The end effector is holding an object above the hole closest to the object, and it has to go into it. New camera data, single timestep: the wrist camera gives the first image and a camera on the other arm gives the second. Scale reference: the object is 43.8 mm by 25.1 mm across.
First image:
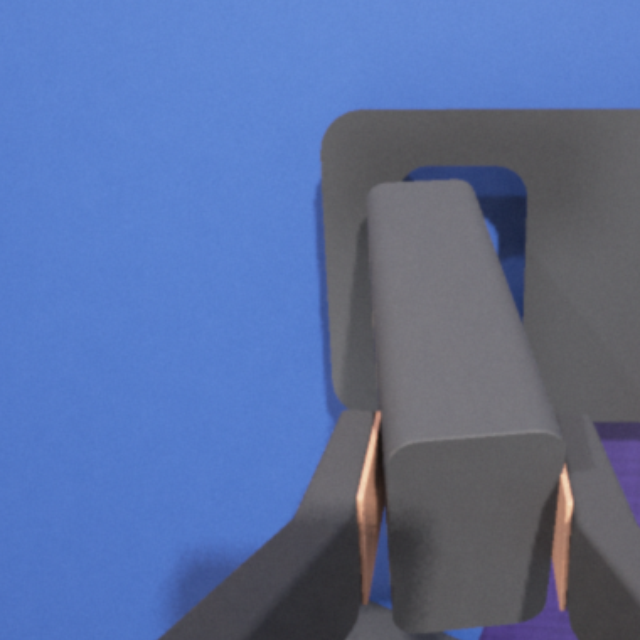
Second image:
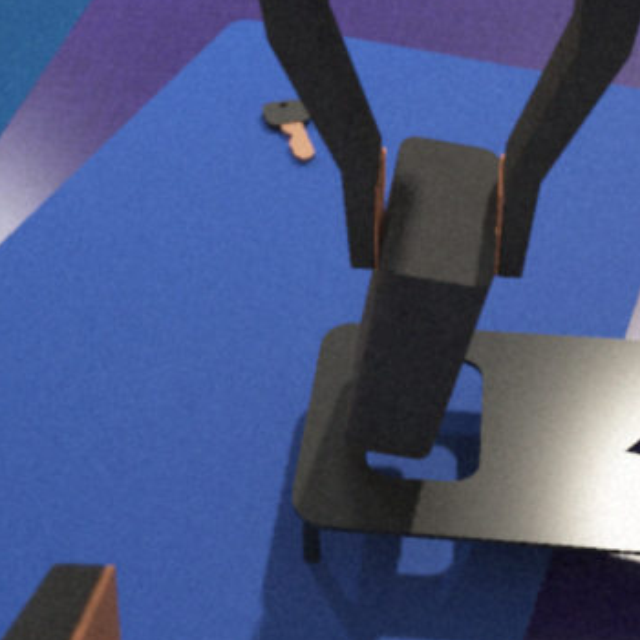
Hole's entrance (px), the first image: (461, 264)
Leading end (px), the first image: (421, 262)
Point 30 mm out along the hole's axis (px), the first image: (460, 310)
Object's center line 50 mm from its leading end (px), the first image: (448, 405)
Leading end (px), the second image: (393, 389)
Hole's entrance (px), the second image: (426, 413)
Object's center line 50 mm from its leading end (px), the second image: (423, 284)
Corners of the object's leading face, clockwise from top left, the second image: (359, 321), (442, 335), (430, 462), (341, 447)
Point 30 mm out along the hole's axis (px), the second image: (430, 335)
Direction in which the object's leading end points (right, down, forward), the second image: [-0.12, 0.58, 0.80]
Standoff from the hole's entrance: 6 mm
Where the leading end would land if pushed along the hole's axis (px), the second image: (393, 405)
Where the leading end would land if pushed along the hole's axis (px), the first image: (422, 254)

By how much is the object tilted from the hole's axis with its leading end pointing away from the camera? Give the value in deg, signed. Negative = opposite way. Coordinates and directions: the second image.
13.5

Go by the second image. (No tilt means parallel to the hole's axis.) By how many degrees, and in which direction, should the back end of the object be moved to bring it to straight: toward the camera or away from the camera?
13.5°, away from the camera

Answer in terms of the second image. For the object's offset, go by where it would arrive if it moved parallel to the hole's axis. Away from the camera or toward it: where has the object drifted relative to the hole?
Away from it

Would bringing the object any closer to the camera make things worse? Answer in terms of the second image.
No

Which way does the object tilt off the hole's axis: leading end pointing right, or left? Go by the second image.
Left

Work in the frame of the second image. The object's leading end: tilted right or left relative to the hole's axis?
Left

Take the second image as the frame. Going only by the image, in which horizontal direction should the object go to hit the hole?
Rightward

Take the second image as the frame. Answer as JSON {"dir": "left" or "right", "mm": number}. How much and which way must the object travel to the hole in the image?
{"dir": "right", "mm": 10}

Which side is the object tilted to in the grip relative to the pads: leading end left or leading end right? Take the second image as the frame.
Left

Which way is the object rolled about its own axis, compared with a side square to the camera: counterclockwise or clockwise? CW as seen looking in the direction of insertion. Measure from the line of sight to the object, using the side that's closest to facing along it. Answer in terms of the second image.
Counterclockwise

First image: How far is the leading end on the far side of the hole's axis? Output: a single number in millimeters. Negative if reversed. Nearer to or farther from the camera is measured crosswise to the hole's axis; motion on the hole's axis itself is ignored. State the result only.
-2

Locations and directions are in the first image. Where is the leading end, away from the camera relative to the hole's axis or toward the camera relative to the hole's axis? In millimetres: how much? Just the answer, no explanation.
Toward, 2 mm
